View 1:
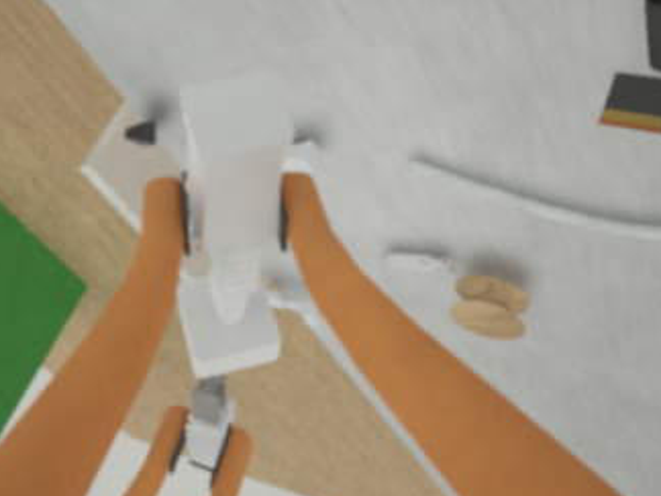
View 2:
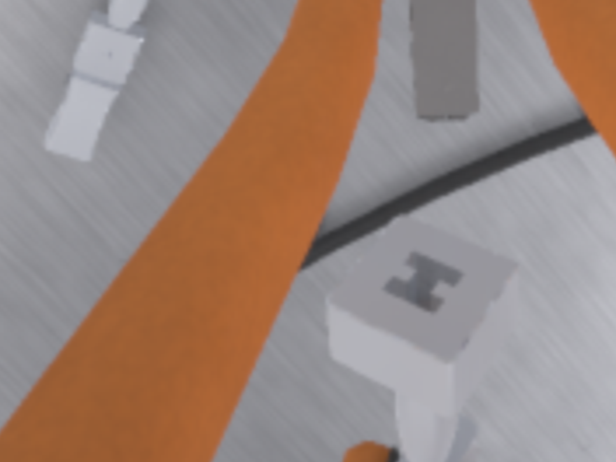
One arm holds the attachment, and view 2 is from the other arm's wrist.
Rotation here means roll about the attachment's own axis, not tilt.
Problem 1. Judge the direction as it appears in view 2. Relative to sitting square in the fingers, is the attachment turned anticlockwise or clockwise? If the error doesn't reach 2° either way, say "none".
Clockwise

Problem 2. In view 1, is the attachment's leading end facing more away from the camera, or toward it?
Away

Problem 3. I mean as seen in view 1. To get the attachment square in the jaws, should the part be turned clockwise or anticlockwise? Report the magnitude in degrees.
12° clockwise
